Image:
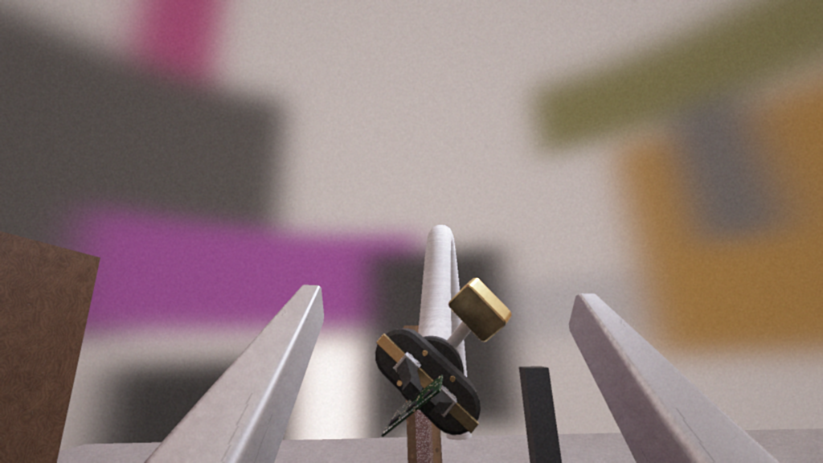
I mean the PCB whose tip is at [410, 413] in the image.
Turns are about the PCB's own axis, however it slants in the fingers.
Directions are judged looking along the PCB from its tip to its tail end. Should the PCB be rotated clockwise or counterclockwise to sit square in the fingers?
Counterclockwise
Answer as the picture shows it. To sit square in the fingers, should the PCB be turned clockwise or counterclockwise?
Counterclockwise
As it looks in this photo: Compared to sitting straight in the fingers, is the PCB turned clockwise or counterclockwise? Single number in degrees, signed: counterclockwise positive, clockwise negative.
-12
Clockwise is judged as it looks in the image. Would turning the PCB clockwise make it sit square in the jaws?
No
